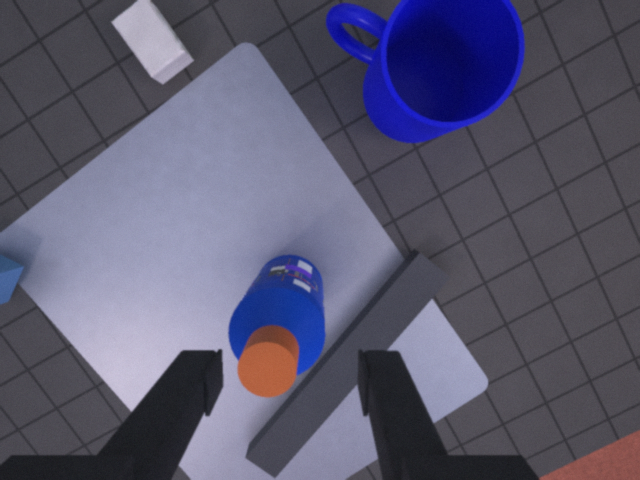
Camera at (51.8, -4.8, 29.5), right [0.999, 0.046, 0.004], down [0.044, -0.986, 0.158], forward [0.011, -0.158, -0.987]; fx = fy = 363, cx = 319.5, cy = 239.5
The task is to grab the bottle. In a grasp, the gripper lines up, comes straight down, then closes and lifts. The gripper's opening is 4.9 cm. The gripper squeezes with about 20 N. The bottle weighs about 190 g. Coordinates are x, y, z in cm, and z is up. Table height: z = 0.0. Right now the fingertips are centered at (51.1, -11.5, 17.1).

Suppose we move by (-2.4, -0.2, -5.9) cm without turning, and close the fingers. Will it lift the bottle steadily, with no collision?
No
